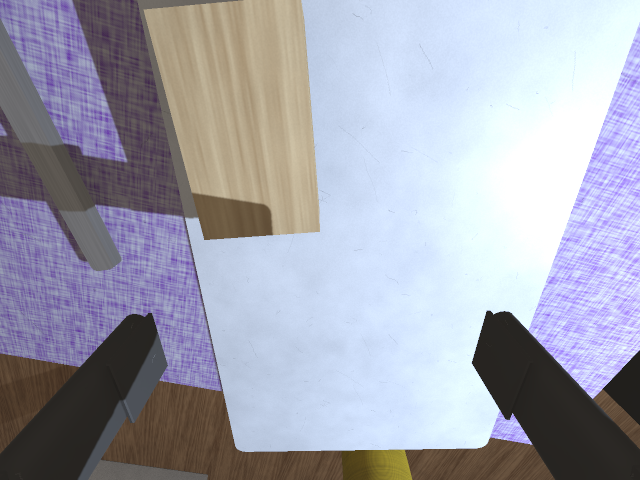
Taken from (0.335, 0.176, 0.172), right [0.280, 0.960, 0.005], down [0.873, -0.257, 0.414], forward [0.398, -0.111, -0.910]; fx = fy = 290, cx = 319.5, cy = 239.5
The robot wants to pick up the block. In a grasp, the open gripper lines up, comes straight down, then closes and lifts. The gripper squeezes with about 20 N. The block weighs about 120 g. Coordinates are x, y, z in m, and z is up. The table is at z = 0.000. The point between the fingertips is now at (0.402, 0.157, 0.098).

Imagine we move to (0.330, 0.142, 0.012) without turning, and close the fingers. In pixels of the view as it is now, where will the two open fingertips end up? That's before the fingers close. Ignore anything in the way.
(147, 119) and (354, 118)

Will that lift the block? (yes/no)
yes
